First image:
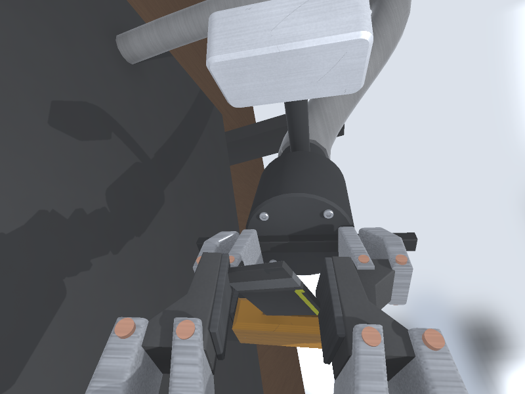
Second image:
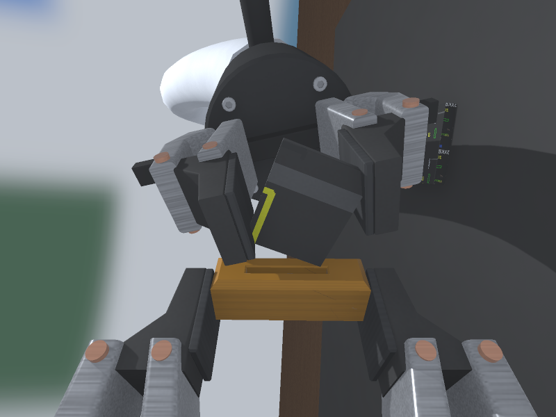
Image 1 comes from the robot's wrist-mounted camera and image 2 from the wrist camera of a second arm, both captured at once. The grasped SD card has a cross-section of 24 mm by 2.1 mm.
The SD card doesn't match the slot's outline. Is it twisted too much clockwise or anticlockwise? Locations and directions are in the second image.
clockwise
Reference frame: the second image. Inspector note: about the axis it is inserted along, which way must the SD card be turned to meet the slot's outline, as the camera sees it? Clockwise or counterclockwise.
counterclockwise
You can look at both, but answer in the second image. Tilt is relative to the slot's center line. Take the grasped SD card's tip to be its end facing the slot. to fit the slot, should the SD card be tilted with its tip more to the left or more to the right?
right
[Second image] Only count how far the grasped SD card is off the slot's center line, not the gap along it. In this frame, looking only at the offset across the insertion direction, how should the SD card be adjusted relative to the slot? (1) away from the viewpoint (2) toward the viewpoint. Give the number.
2
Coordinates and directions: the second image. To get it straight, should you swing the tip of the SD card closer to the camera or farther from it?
farther
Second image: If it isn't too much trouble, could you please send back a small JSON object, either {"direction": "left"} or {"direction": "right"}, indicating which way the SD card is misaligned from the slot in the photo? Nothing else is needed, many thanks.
{"direction": "left"}
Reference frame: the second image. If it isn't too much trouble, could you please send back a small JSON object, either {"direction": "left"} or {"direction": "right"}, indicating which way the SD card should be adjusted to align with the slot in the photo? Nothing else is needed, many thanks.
{"direction": "right"}
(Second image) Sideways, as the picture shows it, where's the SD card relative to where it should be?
Too far left
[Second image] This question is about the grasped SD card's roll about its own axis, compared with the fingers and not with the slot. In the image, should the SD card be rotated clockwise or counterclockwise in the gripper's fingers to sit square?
counterclockwise
